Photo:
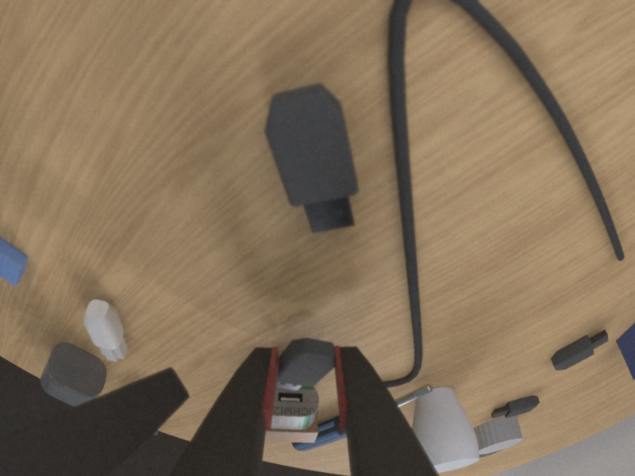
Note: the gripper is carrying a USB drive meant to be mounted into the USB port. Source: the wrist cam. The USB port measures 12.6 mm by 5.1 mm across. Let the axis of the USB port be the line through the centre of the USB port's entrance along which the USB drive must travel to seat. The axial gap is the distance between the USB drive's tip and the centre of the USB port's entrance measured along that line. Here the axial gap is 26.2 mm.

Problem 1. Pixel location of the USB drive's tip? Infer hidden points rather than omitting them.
(284, 384)
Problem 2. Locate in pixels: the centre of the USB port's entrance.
(290, 397)
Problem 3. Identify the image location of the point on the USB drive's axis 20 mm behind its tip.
(300, 367)
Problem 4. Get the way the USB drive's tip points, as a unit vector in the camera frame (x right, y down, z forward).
[-0.39, 0.66, 0.65]
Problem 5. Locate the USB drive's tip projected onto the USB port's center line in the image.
(292, 376)
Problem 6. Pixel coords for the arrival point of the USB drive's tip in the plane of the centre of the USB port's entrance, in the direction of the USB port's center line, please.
(283, 404)
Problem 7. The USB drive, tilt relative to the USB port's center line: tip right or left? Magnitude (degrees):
17° left
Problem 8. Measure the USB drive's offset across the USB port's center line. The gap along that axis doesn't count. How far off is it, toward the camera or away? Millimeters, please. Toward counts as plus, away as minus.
+4.3 mm
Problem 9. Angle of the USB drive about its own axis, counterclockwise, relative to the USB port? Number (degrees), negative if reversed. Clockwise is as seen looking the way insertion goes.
0
